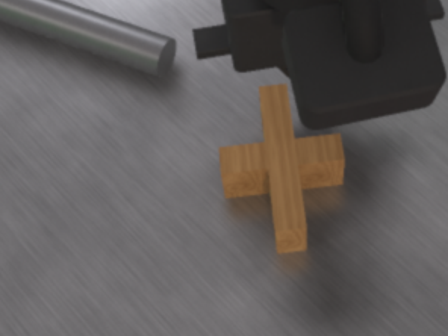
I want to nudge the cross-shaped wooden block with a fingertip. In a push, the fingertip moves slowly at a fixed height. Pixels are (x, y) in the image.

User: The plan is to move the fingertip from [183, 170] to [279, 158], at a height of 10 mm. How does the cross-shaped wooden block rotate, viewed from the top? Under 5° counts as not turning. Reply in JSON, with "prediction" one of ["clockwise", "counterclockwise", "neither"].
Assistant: {"prediction": "clockwise"}
